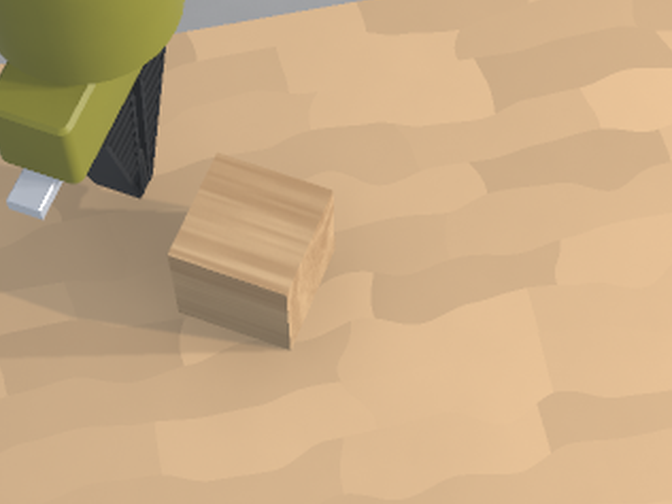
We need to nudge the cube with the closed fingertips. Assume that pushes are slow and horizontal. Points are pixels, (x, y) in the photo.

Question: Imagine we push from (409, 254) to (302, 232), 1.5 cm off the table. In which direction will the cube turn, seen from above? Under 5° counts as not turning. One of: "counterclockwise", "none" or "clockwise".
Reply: counterclockwise
